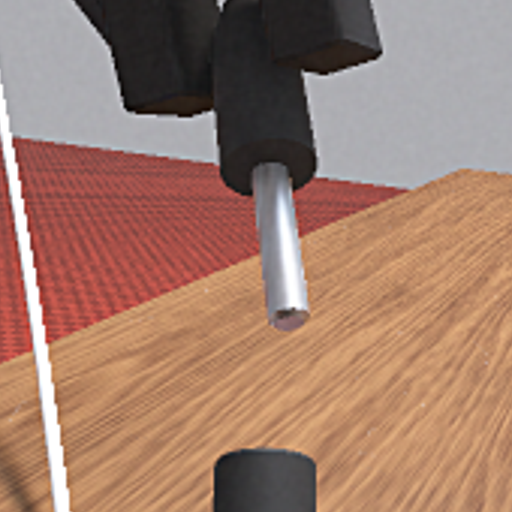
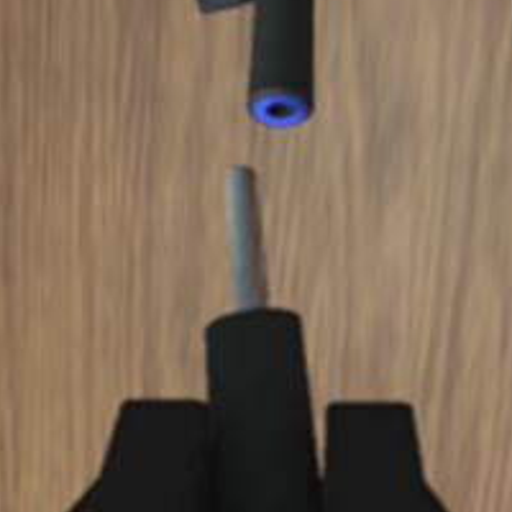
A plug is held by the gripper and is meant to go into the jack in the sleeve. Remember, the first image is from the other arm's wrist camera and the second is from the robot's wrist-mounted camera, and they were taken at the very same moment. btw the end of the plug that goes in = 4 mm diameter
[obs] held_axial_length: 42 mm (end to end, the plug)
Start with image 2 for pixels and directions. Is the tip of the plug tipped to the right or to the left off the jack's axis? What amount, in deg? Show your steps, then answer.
Tip at [240, 171]
30 mm back along its center line: [264, 458]
If it were straight, that would be at [218, 461]
The difference has a component of 45.0 px to the right
At about 10.73 px/mm, that's 45.0 / 10.73 = 4.2 mm
Its rear end leans asin(4.2 / 30) = 8° that way, so its tip points to the left
=> 8° left
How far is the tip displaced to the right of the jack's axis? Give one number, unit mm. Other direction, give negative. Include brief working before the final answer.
Tip at [240, 171], jack at [280, 110]
Gap along the axis ≈ 11.2 mm
Pushed straight in, it lands at [246, 94]
Its miss has a component of 34.4 px to the left
Scale that way ≈ 7.56 px/mm
Offset = 34.4 / 7.56 = 4.6 mm
=> -4.6
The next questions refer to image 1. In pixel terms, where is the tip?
[289, 323]
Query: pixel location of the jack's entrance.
[265, 460]
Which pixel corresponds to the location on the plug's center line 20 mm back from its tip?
[267, 154]
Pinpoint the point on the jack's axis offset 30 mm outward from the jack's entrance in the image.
[271, 182]
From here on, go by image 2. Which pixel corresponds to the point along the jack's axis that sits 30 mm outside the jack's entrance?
[271, 347]
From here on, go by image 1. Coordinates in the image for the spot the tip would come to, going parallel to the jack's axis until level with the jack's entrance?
[288, 444]
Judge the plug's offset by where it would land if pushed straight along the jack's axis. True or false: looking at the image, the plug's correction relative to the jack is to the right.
False
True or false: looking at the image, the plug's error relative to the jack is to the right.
True
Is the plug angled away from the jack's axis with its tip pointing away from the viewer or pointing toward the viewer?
Toward
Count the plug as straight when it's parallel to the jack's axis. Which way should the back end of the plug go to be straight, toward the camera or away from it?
Toward the camera, by 4°.
